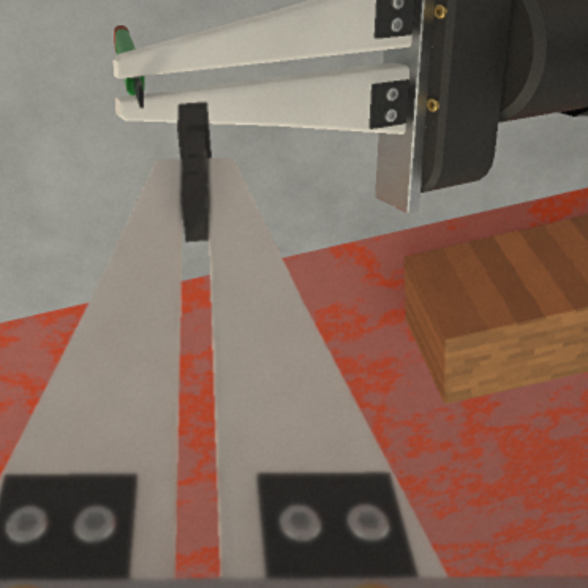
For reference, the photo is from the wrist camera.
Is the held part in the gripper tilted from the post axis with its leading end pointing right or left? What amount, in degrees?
Right, 8°
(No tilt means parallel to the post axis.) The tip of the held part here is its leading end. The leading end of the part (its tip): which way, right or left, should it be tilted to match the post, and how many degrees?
Left, 8°
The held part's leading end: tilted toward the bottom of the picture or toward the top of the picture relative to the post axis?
Up
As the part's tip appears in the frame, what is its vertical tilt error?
Tip tilted up
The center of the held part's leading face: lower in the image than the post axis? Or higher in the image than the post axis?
Lower
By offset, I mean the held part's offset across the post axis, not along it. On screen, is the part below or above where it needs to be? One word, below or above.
below
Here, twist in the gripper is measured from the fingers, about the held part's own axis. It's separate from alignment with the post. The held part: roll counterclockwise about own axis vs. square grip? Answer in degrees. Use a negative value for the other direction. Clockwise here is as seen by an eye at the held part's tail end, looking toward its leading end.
+5
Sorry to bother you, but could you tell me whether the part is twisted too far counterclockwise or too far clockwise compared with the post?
Counterclockwise
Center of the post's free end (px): (141, 97)
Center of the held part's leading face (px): (194, 125)
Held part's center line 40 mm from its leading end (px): (195, 200)
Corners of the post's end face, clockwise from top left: (138, 86), (143, 86), (144, 108), (139, 108)
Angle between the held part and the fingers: 0°
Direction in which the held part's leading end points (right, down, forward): [0.00, -0.46, 0.89]
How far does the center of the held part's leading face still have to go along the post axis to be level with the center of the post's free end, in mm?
Can't tell exactly when looking along the axis: probably 16 to 40 mm. A side view would settle it.
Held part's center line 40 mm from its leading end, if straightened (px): (221, 172)
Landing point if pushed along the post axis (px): (182, 102)
